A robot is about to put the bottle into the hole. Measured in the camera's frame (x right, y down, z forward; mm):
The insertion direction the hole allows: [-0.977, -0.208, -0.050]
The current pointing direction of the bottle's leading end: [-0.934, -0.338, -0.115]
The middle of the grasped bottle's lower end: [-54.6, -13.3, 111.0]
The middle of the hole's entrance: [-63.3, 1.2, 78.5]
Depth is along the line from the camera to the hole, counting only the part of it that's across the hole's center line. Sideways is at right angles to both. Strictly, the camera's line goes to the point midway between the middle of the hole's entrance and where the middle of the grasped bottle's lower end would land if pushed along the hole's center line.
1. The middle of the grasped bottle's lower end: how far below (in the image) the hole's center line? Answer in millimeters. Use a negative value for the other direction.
-18

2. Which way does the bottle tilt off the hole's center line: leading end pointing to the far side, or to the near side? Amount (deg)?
Near side, 4.3°

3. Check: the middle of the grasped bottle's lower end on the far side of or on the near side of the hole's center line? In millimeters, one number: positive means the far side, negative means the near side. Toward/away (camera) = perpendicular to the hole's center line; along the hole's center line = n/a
31

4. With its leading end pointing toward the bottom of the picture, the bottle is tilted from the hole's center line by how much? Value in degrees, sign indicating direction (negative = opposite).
-7.5
